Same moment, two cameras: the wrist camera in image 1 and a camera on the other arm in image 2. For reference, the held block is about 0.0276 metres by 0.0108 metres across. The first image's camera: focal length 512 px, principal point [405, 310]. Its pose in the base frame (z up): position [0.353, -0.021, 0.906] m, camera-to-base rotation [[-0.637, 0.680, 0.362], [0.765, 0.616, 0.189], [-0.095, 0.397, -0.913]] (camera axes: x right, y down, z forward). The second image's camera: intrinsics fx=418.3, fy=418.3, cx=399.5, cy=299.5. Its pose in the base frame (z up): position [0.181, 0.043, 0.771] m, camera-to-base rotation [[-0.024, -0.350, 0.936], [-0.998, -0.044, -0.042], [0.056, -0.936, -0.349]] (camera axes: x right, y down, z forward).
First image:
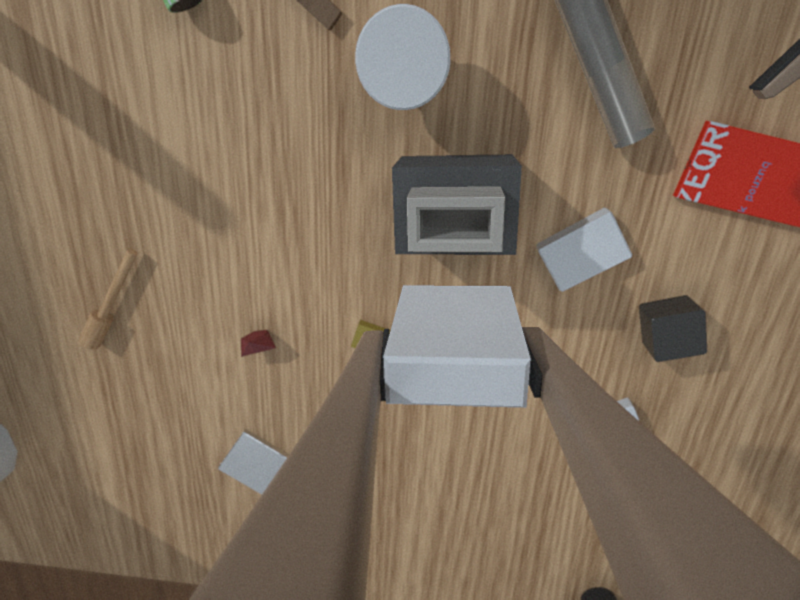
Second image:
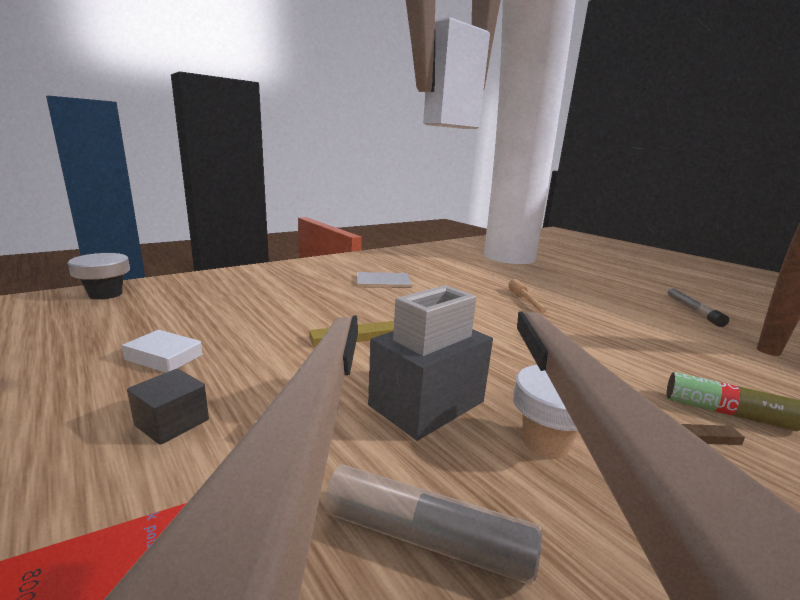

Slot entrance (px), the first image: [455, 225]
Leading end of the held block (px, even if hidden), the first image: [455, 303]
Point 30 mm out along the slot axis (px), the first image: [454, 245]
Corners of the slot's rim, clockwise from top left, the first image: [419, 210], [491, 210], [490, 240], [419, 240]
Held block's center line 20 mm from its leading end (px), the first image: [455, 336]
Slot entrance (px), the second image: [436, 296]
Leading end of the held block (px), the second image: [451, 127]
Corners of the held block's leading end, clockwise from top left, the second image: [425, 125], [440, 125], [476, 129], [461, 128]
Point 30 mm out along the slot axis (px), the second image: [442, 242]
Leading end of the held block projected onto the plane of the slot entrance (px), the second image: [436, 297]
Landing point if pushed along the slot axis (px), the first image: [457, 225]
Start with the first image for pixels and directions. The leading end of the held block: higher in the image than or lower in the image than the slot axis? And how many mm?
0 mm
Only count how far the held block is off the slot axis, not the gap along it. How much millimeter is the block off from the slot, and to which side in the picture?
1 mm to the right
